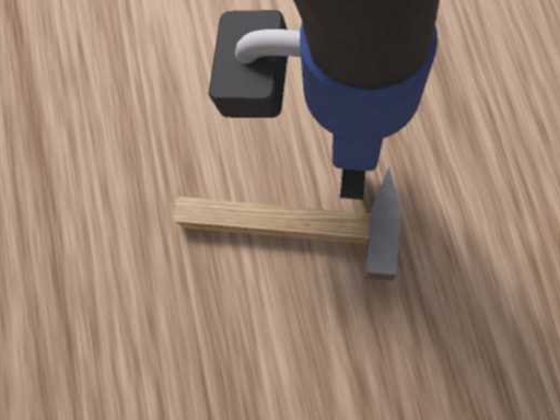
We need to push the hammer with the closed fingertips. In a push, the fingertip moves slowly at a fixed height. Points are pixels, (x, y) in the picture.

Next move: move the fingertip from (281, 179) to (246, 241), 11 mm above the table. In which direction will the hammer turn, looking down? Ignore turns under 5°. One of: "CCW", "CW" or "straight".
CCW
